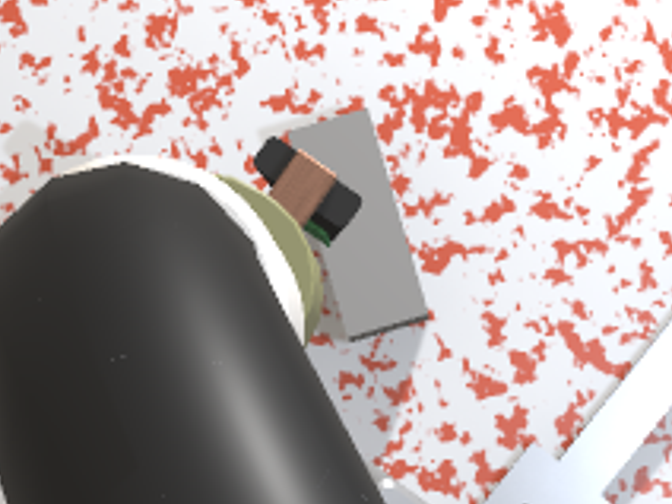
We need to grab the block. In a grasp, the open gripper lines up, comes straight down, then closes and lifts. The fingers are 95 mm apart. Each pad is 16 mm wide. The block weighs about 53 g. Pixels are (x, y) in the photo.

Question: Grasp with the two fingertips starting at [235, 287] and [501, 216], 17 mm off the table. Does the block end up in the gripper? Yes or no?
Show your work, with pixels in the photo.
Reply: Way in: clear.
The fingers overlap it by 10 mm from their tips.
Width at the pads: 28 mm
Once gripped, the pads press on it head-on.
Weight: about 53 g
Center of mass: [359, 227], 10 mm horizontally from the middle of where it's gripped
The pads can hold that.
Answer: Yes
